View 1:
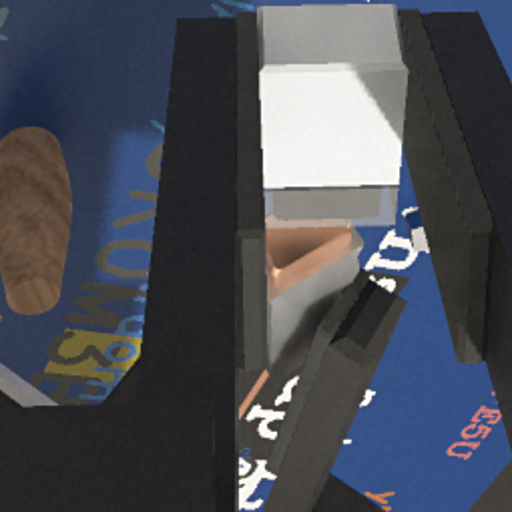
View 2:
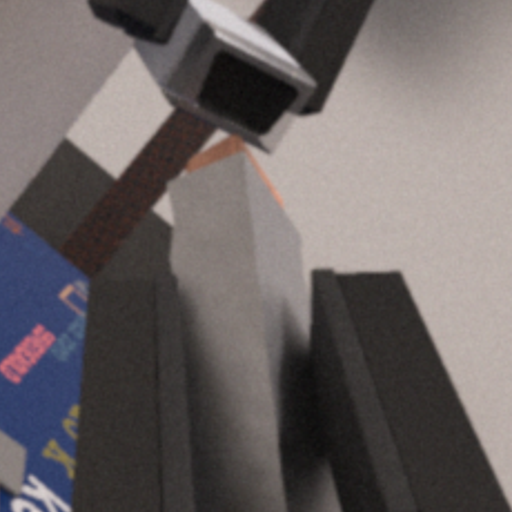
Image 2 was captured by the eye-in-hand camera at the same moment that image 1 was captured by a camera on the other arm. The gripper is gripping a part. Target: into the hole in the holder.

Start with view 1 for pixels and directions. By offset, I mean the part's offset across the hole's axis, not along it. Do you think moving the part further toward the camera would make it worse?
No
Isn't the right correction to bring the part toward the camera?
Yes
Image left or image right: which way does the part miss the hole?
Image left
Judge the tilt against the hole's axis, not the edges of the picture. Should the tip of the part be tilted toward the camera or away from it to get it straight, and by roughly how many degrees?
Away from the camera, 21°
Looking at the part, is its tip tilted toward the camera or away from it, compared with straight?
toward
